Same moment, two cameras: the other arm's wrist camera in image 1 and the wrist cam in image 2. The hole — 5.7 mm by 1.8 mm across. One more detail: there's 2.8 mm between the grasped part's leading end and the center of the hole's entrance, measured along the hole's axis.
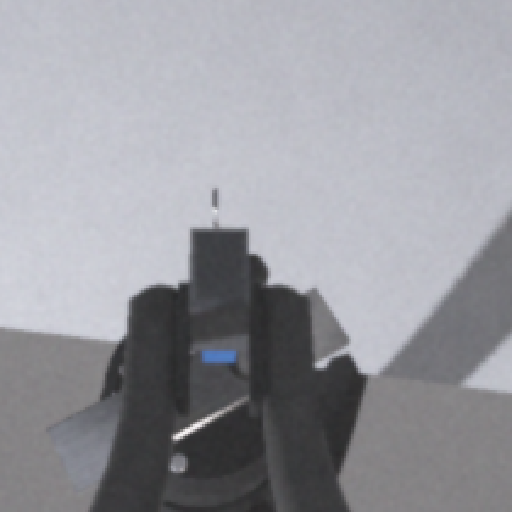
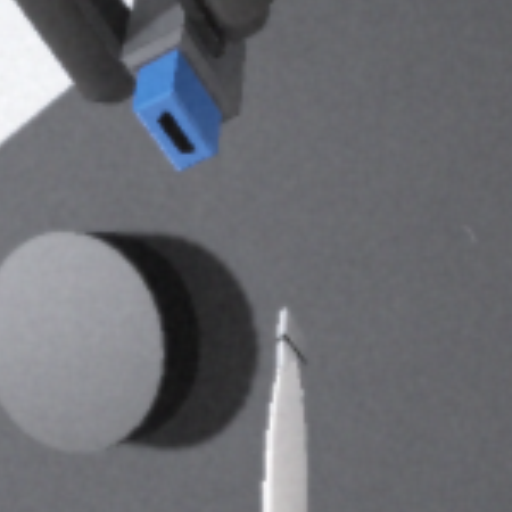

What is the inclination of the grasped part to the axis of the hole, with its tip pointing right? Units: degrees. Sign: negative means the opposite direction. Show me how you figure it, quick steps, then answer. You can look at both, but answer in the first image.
Tip at (215, 198)
10 mm back along its center line: (215, 227)
If it were straight, that would be at (215, 227)
The difference has a component of 0.0 px left
At about 5.43 px/mm, that's 0.0 / 5.43 = 0.0 mm
Its back end leans asin(0.0 / 10) = 0° that way
Answer: 0

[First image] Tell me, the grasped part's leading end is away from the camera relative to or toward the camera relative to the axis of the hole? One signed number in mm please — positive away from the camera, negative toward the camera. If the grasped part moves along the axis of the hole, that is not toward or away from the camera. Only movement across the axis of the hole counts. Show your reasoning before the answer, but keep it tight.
The first image: tip at (215, 198), hole at (219, 336)
The second image: tip at (291, 322), hole at (175, 133)
Let g be the gap along the axis, d the offset away from the first image's camera, and s the offset to the right in the first image
s ≈ -0.6 mm
In the first image it looks -23.6 mm out along the axis: 0.39 g - 0.92 d - 0.01 s = -23.6
In the second image it looks 18.8 mm out along the axis: 0.57 g + 0.63 d - 0.52 s = 18.8
Solving: g = 2.8 mm, d = 26.8 mm
Answer: 26.8

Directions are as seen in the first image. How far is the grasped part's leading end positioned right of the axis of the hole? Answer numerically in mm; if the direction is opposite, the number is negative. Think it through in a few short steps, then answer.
Tip at (215, 198), hole at (219, 336)
Gap along the axis ≈ 2.8 mm
Pushed straight in, it lands at (215, 190)
Its miss has a component of 3.5 px left
Scale that way ≈ 6.14 px/mm
Offset = 3.5 / 6.14 = 0.6 mm
Answer: -0.6
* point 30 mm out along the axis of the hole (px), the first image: (219, 398)
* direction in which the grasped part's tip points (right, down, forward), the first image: [0.00, -0.51, -0.86]
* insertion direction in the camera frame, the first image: [0.00, -0.51, -0.86]
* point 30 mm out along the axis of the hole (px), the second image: (147, 335)
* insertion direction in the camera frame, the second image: [0.02, -0.78, 0.62]
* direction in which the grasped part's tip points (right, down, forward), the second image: [0.02, -0.78, 0.62]
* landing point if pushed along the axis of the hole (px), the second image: (291, 306)

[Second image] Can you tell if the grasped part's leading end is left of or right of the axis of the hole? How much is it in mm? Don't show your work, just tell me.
right, 14.3 mm

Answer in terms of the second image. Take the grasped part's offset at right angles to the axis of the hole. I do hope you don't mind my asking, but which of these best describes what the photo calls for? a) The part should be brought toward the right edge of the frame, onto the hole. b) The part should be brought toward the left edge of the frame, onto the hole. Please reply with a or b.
b

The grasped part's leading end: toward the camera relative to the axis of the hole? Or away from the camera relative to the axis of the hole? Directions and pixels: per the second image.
away

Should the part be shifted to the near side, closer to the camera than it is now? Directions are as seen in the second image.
Yes
